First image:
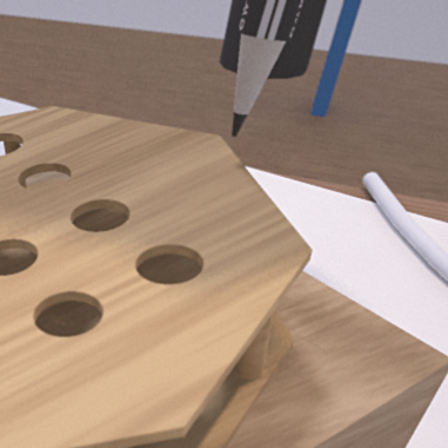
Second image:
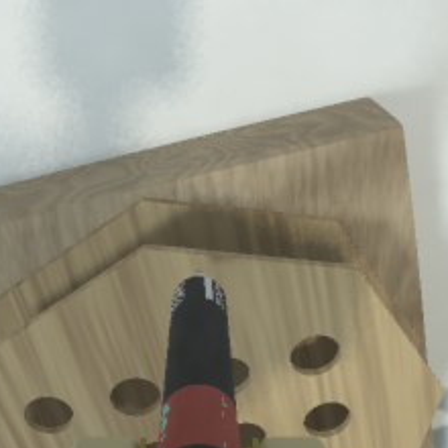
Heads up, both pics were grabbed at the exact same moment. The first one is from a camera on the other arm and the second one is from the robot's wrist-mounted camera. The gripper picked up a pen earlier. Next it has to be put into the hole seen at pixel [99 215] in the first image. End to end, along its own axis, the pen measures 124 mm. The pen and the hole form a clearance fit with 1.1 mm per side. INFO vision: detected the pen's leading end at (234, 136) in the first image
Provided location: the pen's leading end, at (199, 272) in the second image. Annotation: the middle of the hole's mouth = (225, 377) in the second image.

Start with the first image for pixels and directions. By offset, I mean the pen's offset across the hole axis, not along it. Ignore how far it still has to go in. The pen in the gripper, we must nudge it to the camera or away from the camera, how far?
To the camera, 22.7 mm.
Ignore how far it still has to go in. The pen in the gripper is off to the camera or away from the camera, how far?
Away from the camera, 22.7 mm.
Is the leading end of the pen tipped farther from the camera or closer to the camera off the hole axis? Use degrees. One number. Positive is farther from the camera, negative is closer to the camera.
-12
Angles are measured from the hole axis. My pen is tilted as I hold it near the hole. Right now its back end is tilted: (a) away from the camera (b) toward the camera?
a
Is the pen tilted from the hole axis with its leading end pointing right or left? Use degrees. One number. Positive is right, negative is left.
-13
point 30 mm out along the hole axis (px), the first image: (91, 78)
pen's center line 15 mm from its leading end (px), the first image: (254, 65)
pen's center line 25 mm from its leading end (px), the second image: (199, 308)
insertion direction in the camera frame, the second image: [-0.08, -0.47, 0.88]
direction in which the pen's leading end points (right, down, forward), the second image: [0.00, -0.20, 0.98]
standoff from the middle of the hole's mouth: 5.6 mm
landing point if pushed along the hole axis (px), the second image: (197, 259)
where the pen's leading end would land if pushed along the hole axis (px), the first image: (231, 158)
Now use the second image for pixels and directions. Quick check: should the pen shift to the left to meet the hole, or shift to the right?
It should shift to the right.
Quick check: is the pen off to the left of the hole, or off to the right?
It's off to the left.
